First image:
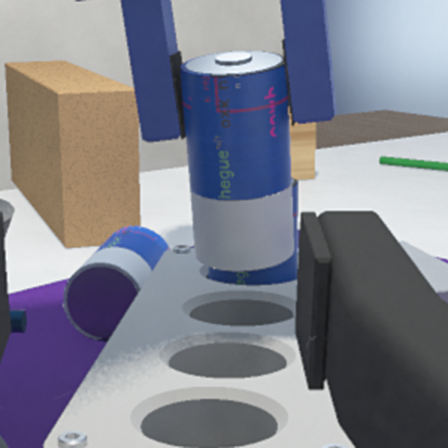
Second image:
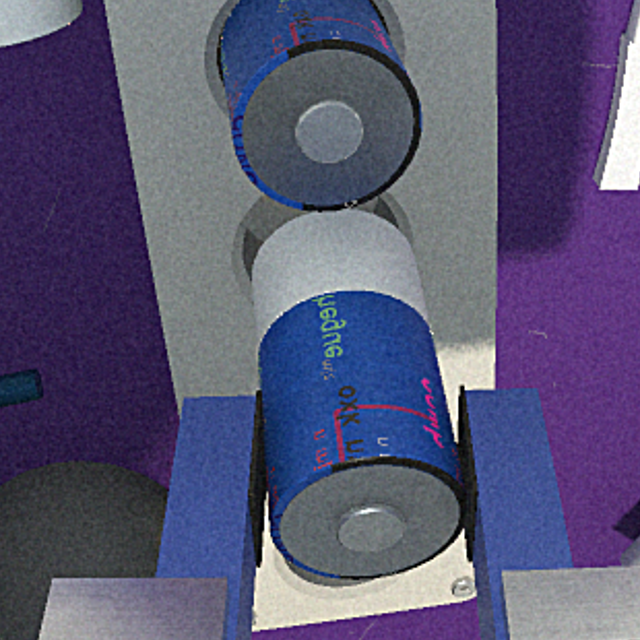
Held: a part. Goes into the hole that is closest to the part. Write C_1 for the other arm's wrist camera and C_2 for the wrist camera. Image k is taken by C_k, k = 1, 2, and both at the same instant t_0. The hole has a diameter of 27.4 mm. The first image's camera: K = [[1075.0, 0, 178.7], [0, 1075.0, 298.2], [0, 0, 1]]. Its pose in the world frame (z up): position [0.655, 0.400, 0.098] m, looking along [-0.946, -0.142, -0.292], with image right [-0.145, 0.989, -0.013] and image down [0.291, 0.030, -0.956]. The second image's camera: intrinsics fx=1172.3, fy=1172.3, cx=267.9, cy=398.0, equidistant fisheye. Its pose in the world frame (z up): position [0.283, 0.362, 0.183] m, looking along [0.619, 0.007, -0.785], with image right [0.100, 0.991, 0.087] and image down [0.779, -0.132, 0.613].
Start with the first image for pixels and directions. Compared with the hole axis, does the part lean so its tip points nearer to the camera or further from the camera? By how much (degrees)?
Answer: further, 8°

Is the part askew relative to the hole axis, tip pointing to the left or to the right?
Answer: right

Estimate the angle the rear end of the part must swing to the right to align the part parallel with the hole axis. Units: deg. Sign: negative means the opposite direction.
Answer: 3

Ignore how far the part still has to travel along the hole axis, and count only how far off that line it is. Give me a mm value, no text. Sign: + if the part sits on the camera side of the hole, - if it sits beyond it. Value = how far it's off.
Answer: -4.8

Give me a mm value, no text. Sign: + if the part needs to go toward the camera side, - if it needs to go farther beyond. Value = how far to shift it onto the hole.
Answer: 4.8

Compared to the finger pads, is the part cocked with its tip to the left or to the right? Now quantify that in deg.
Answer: left, 5°

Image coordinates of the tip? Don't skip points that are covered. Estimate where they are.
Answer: (244, 252)

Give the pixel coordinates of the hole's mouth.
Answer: (241, 307)

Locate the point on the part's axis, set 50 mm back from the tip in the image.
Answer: (233, 62)

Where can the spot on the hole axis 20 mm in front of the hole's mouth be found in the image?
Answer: (241, 232)

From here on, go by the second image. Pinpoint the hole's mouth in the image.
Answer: (323, 254)

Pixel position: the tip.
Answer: (333, 272)

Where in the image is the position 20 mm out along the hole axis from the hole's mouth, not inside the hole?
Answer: (339, 320)

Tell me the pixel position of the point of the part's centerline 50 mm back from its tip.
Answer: (370, 524)

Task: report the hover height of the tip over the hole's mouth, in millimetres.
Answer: 13.6 mm

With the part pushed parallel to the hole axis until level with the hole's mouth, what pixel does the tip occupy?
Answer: (322, 229)

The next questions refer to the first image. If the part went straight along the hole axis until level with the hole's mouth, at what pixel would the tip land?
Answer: (244, 301)

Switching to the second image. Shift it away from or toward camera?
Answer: Away

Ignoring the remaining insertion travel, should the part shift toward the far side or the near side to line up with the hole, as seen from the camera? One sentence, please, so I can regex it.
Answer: It should shift toward the far side.
